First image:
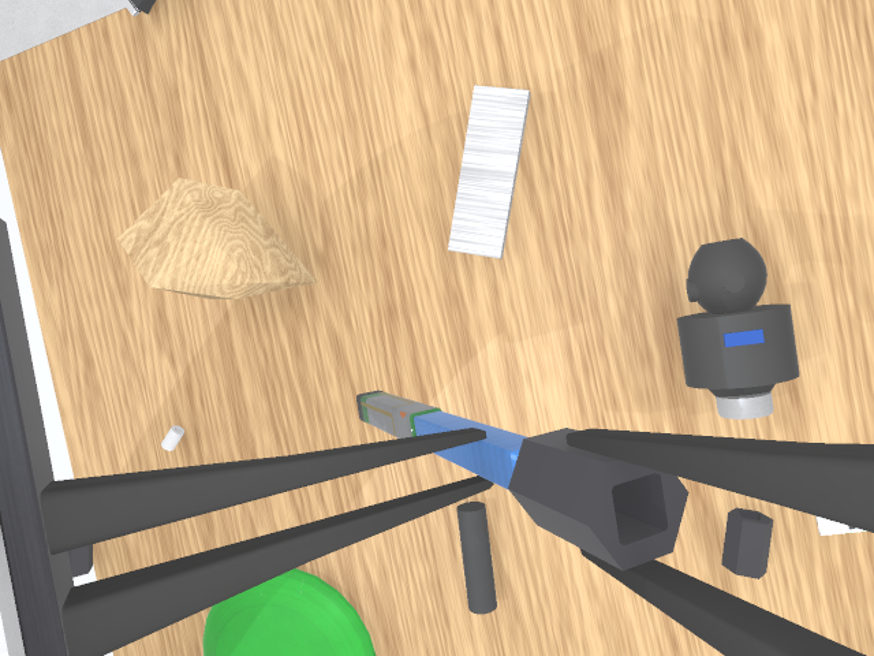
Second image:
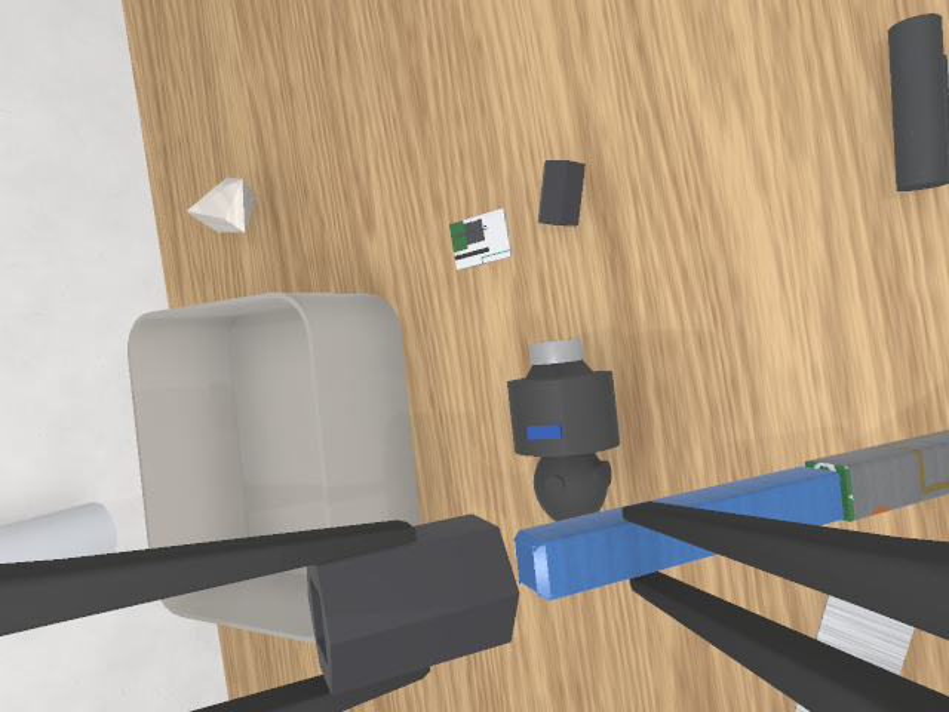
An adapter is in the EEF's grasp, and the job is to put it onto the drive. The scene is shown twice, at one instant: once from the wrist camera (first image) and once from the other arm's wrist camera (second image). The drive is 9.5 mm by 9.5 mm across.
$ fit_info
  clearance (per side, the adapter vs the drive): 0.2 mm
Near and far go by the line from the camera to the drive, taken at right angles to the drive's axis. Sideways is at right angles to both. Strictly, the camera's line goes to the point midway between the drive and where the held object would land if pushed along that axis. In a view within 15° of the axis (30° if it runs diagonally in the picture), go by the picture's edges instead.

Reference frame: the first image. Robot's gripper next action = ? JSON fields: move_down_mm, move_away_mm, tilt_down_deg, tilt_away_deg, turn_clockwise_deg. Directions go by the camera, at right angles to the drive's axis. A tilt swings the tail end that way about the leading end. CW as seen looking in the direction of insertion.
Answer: {"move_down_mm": 0.0, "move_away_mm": 0.0, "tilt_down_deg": 1, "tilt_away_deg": 0, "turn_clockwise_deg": 0}
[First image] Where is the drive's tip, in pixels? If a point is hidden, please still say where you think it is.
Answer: (536, 470)
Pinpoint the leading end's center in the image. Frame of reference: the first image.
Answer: (551, 475)
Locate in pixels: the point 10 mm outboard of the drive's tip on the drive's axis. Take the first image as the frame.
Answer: (562, 479)
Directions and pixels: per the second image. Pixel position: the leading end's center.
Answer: (492, 574)
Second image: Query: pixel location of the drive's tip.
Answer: (525, 566)
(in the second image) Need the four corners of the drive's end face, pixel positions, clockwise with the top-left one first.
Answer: (512, 536), (534, 547), (539, 597), (517, 583)
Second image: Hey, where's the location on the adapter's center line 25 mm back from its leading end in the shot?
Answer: (334, 614)
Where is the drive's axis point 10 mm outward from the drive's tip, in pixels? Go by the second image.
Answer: (468, 580)
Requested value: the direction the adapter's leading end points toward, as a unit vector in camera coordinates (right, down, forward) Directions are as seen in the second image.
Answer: [0.92, -0.11, 0.37]
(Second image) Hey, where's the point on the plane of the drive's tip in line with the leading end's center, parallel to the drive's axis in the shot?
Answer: (525, 566)
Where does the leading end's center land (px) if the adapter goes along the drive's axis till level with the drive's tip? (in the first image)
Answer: (536, 469)
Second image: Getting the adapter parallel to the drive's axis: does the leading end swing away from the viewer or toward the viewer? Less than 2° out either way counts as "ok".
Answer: ok
